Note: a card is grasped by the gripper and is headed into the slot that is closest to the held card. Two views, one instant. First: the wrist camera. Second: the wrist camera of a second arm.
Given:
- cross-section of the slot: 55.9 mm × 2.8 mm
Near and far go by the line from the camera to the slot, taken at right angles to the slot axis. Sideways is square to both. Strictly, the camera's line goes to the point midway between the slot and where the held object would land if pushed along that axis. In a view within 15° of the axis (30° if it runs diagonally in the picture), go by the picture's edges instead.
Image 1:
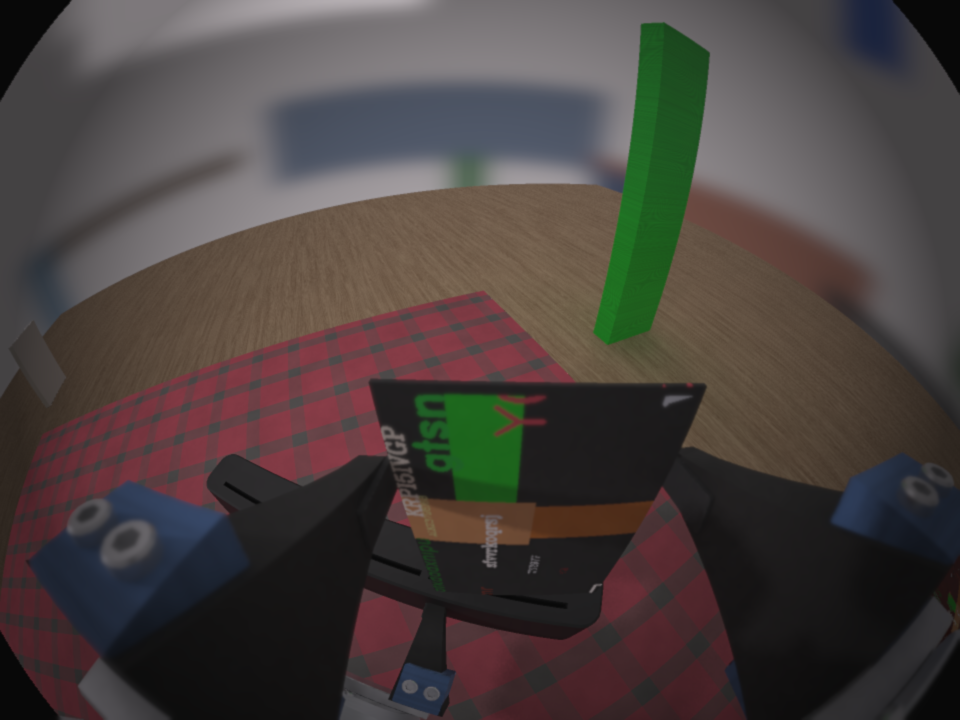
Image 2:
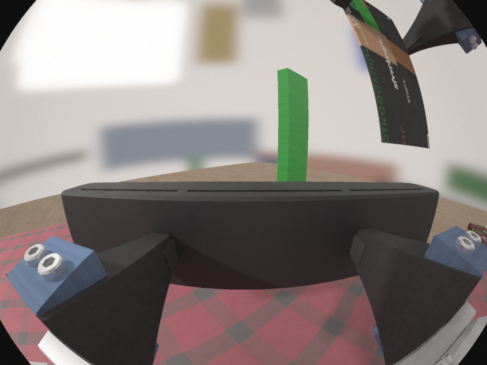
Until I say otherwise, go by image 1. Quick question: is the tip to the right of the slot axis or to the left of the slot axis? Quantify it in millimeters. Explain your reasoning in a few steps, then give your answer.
Tip at (516, 594), slot at (497, 593)
Gap along the axis ≈ 20.3 mm
Pushed straight in, it lands at (509, 607)
Its miss has a component of 11.6 px to the right
Scale that way ≈ 2.6 px/mm
Offset = 11.6 / 2.6 = 4.5 mm
=> 4.5 mm right

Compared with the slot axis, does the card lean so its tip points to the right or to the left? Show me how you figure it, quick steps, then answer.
Tip at (516, 594)
50 mm back along its center line: (529, 518)
If it were straight, that would be at (545, 534)
The difference has a component of 13.8 px to the left
At about 4.6 px/mm, that's 13.8 / 4.6 = 3.0 mm
Its rear end leans asin(3.0 / 50) = 3° that way, so its tip points to the right
=> Right

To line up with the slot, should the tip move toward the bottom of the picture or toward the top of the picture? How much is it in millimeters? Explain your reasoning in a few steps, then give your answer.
Tip at (516, 594), slot at (497, 593)
Gap along the axis ≈ 20.3 mm
Pushed straight in, it lands at (509, 607)
Its miss has a component of 13.4 px toward the bottom of the picture
Scale that way ≈ 2.34 px/mm
Offset = 13.4 / 2.34 = 5.7 mm
=> 5.7 mm up

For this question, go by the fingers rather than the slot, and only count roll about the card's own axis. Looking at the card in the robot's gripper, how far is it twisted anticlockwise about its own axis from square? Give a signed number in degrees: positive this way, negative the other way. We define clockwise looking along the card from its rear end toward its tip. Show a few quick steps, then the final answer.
Across its tip, its midline runs from (439, 590) to (591, 591)
Square in the fingers, that would run from (438, 593) to (591, 588)
So it's rolled about 3° clockwise
=> -3

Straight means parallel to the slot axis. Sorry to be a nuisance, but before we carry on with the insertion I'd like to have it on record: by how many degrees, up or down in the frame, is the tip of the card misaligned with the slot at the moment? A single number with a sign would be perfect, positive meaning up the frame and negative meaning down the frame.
-5°

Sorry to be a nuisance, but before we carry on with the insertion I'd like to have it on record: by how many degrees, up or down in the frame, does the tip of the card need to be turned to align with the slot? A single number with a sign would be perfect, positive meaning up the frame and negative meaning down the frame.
+5°

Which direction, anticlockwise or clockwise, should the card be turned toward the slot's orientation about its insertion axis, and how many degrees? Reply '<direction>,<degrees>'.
clockwise,11
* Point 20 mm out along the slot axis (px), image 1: (502, 579)
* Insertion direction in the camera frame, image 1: [-0.04, 0.80, 0.60]
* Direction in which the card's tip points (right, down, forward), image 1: [0.02, 0.85, 0.53]
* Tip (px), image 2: (412, 146)
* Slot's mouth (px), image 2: (394, 189)
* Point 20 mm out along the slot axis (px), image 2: (398, 144)
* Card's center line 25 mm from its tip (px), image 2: (403, 91)
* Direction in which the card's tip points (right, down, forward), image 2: [0.08, 0.99, 0.13]
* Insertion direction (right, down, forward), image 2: [0.00, 0.98, 0.20]
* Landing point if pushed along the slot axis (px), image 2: (408, 191)
